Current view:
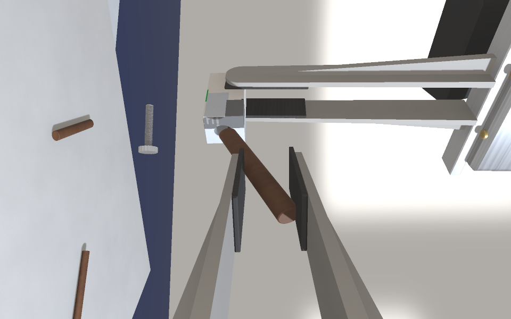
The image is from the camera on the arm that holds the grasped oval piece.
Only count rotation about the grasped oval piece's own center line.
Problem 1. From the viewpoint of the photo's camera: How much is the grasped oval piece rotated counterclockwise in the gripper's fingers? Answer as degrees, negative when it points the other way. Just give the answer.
2
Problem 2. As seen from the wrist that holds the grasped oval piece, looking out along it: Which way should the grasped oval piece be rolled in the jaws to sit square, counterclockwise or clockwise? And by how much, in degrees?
2 degrees clockwise
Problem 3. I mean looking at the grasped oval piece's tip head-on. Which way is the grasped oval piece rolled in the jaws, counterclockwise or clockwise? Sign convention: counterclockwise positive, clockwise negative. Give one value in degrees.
-2
